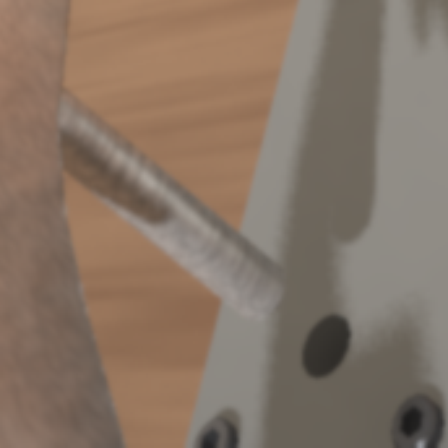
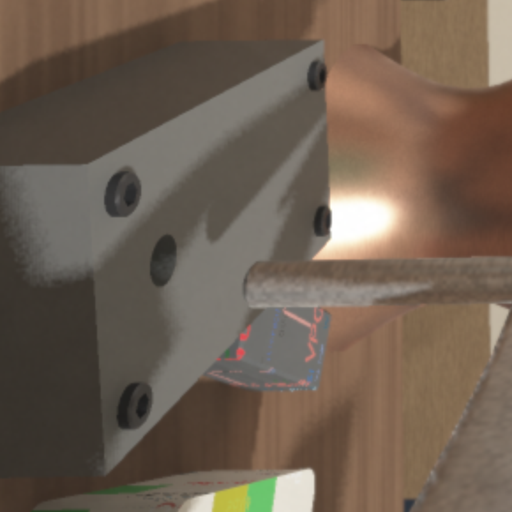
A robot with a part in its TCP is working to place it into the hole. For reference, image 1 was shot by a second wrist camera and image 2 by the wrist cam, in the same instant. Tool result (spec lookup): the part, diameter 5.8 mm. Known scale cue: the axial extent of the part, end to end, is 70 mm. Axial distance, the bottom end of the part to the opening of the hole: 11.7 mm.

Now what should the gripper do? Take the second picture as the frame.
Move the part 3.1 mm up in the image. Then slide it straight in.
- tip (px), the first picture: (268, 296)
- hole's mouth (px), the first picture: (326, 345)
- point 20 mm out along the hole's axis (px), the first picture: (198, 240)
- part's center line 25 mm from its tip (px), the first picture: (96, 155)
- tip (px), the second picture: (249, 284)
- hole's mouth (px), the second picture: (163, 260)
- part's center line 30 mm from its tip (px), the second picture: (482, 280)
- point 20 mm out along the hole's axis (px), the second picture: (317, 258)
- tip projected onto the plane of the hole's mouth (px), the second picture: (158, 285)
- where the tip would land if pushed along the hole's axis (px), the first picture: (343, 358)
